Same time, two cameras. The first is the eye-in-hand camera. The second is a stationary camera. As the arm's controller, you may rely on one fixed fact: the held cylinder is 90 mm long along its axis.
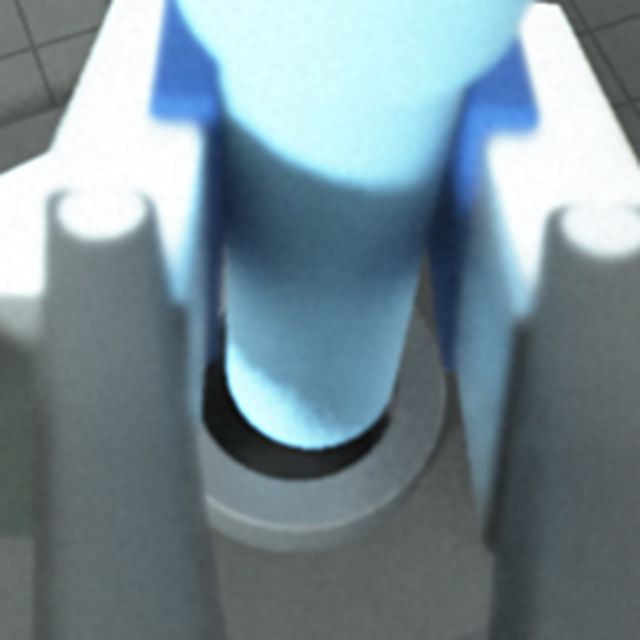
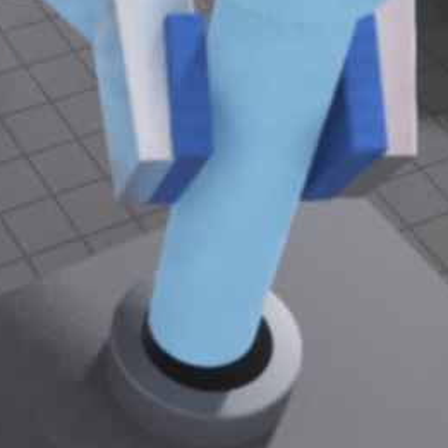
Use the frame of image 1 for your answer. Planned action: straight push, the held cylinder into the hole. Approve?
Yes. It's lined up and straight, so push it straight in.
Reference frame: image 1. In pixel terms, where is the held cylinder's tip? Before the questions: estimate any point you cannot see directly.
[310, 373]
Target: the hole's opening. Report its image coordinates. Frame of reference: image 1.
[295, 380]
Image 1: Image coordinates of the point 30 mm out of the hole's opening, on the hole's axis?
[306, 249]
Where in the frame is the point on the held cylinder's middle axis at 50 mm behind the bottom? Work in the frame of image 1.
[337, 114]
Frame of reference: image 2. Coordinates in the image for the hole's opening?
[207, 336]
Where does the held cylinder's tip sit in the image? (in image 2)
[199, 330]
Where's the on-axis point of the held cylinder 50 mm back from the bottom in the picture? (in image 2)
[264, 86]
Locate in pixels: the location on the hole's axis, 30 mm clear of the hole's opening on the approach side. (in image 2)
[243, 206]
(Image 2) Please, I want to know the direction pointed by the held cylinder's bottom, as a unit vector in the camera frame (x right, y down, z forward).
[-0.03, 0.62, 0.78]
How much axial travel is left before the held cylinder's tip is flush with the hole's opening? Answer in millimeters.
1.8 mm
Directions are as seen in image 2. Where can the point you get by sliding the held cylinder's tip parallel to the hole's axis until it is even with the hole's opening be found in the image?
[197, 337]
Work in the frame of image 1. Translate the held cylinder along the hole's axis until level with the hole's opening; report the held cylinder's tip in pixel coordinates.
[310, 380]
